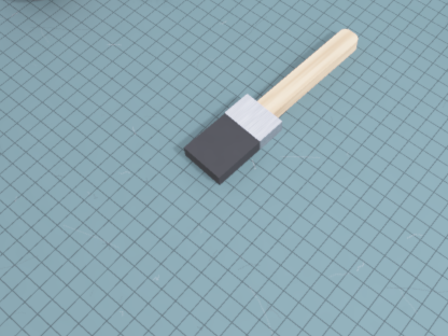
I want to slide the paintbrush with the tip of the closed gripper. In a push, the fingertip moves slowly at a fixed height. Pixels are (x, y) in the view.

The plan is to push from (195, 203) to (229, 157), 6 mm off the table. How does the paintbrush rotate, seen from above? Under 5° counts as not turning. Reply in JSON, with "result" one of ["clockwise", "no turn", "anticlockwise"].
{"result": "no turn"}

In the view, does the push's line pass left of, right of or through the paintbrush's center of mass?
Through it

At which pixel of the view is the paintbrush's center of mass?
(268, 108)

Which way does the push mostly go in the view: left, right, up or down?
up
